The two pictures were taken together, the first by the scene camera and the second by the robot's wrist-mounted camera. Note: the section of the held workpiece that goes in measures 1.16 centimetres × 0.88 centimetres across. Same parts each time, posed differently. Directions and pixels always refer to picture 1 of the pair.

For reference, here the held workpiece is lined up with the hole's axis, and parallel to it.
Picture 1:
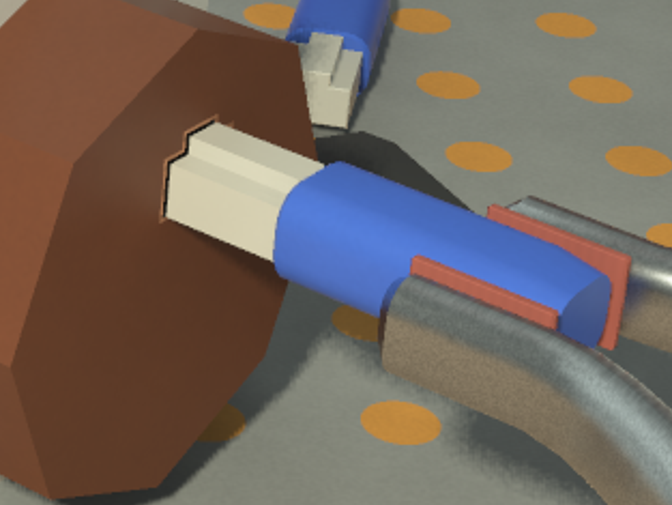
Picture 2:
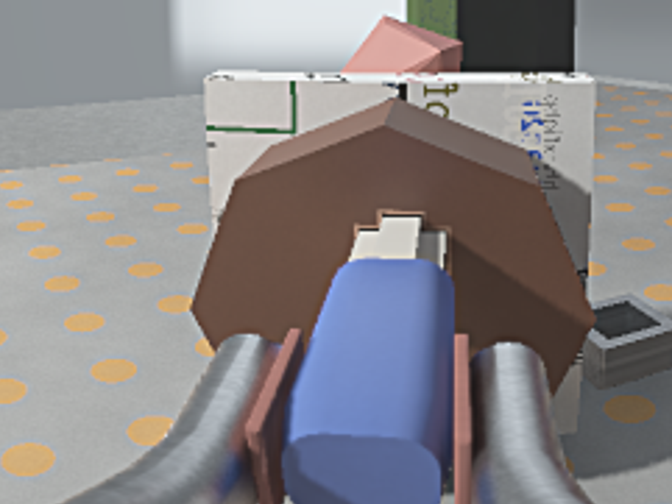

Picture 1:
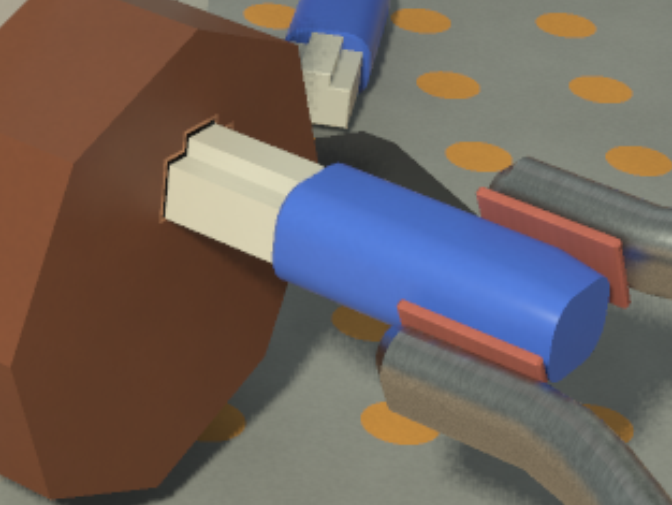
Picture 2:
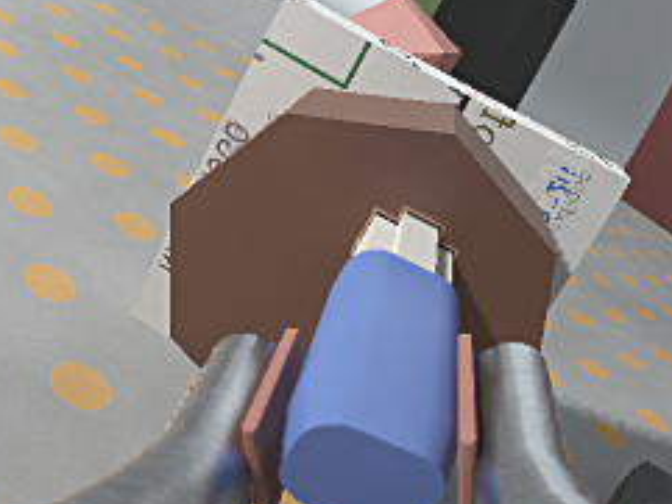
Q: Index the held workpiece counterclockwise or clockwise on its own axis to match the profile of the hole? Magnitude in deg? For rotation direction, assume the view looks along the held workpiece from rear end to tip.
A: 0 deg
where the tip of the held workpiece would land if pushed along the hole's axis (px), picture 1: [195, 173]

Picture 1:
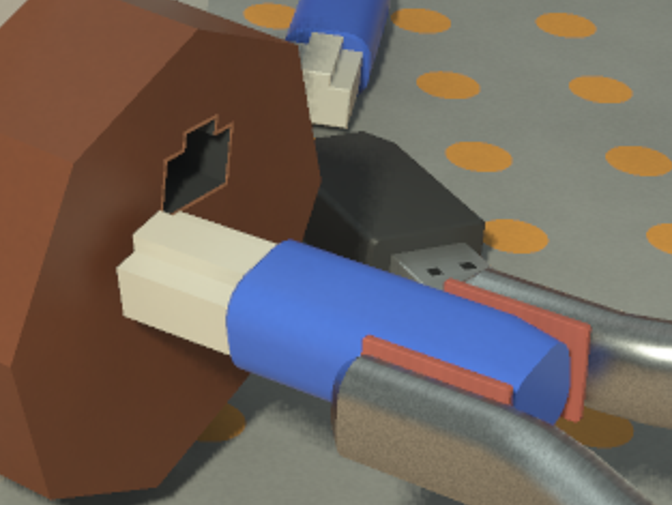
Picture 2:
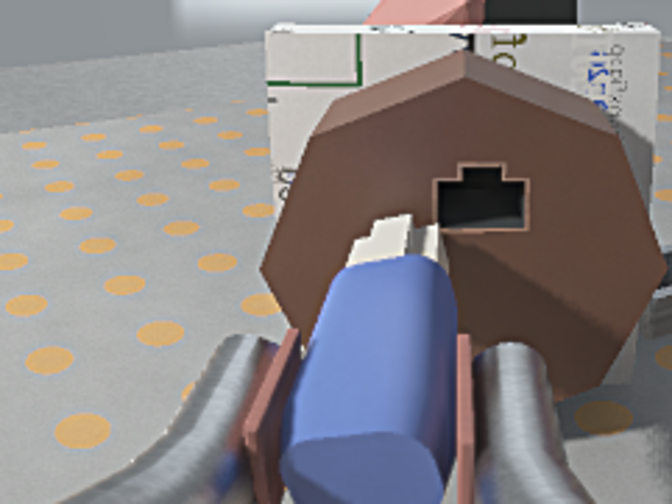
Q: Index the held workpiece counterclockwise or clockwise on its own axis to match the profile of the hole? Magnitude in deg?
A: clockwise, 13 deg
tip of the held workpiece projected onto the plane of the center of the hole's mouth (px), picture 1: [134, 255]

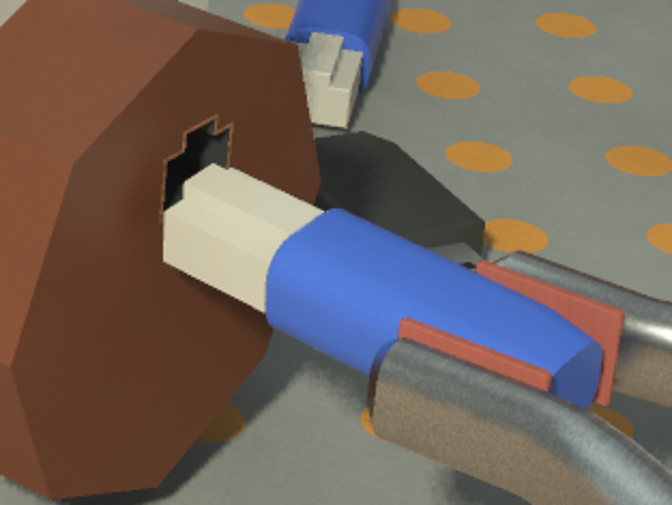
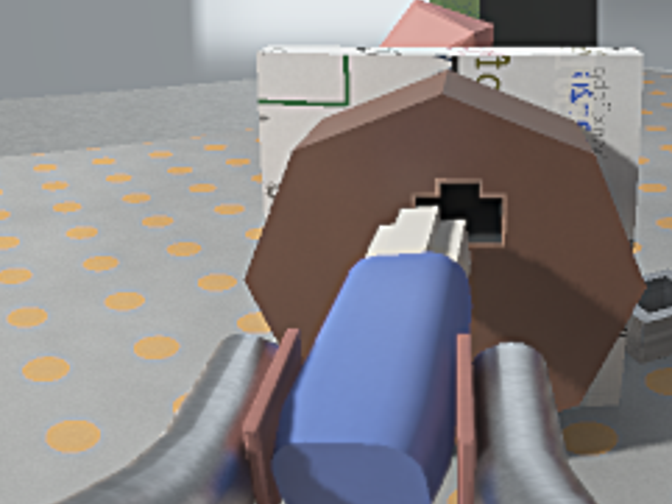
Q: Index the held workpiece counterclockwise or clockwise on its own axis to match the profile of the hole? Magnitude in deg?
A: clockwise, 7 deg
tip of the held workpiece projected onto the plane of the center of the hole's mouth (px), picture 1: [171, 203]

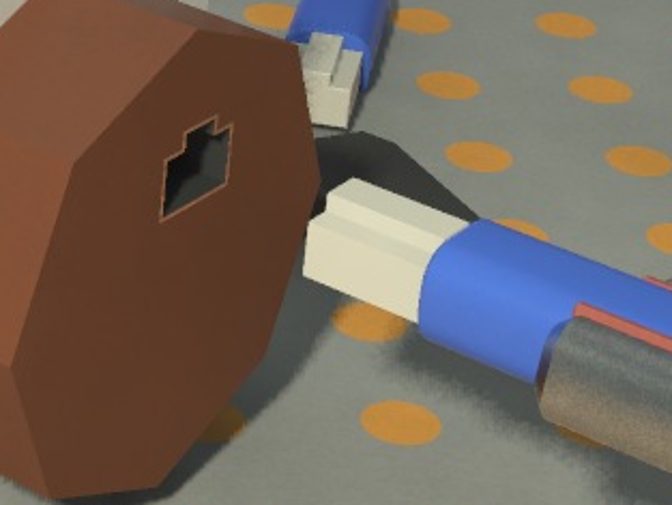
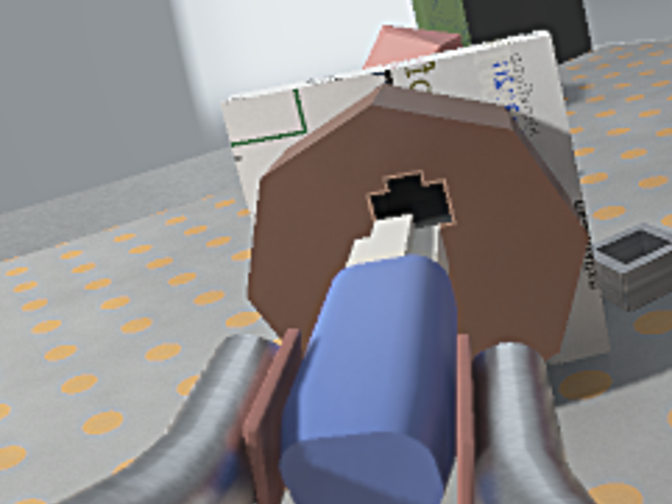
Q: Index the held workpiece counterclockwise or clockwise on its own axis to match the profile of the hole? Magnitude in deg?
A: 0 deg
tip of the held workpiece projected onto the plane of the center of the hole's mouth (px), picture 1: [196, 173]

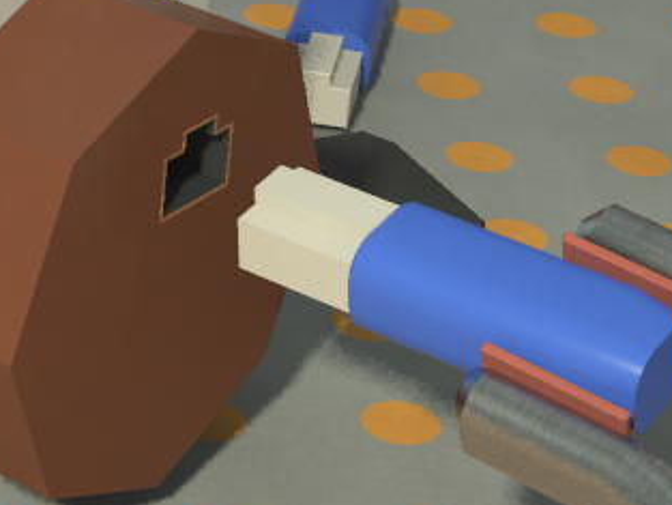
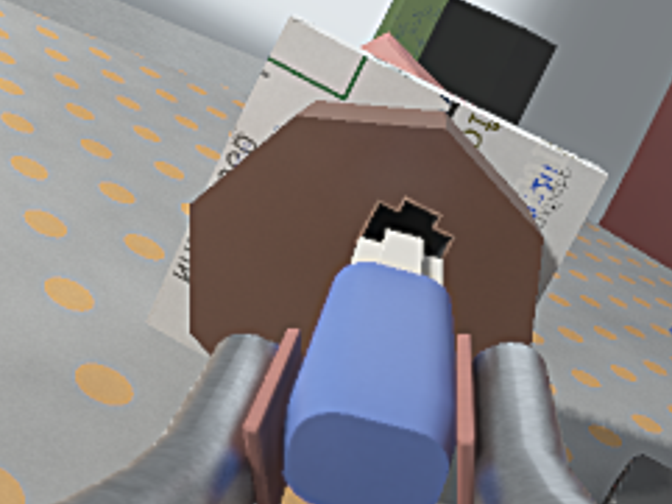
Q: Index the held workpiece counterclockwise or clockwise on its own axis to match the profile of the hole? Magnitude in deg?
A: clockwise, 11 deg
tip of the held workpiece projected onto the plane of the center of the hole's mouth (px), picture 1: [192, 185]
